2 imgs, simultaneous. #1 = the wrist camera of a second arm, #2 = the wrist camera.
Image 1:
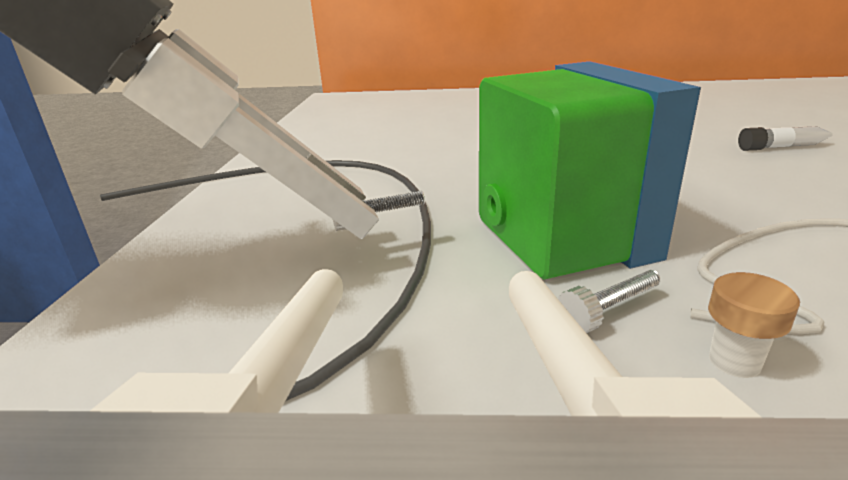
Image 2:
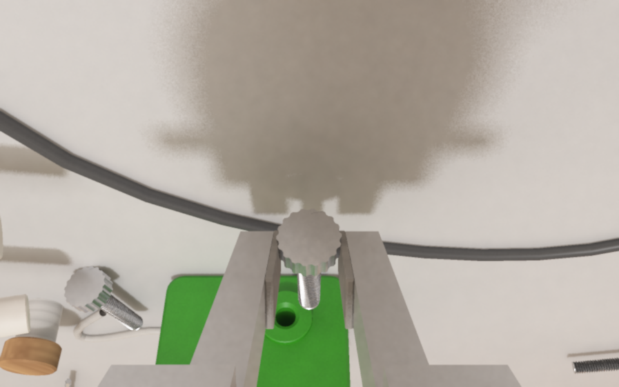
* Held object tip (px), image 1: x=422, y=197
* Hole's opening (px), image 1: x=491, y=205
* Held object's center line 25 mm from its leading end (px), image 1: x=378, y=205
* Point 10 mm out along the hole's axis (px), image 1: x=474, y=208
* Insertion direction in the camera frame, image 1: [0.95, -0.18, 0.26]
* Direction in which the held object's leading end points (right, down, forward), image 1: [0.95, -0.18, 0.26]
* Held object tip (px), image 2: x=309, y=299
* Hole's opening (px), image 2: x=285, y=315
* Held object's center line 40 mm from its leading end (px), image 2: x=309, y=250
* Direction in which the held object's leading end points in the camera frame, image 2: [0.00, 0.54, 0.84]
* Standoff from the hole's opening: 36 mm
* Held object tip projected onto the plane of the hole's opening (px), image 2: x=309, y=331
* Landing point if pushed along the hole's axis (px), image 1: x=484, y=187
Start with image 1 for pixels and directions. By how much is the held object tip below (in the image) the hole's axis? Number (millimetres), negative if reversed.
-11
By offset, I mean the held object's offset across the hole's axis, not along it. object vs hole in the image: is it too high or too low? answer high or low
high
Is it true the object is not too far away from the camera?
No
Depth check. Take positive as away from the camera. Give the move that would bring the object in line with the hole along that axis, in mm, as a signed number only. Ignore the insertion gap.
-6
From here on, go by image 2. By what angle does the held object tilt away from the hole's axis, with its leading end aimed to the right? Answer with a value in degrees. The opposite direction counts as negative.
0
